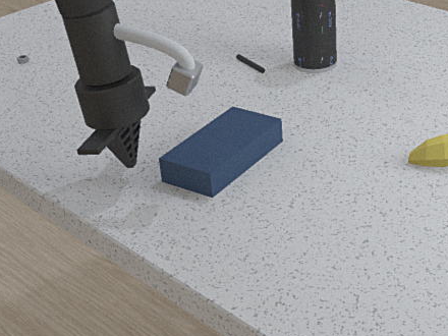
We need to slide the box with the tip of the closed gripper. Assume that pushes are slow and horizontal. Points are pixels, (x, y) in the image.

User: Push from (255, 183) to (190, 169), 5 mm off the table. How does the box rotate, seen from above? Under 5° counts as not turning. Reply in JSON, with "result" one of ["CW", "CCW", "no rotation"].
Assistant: {"result": "CW"}
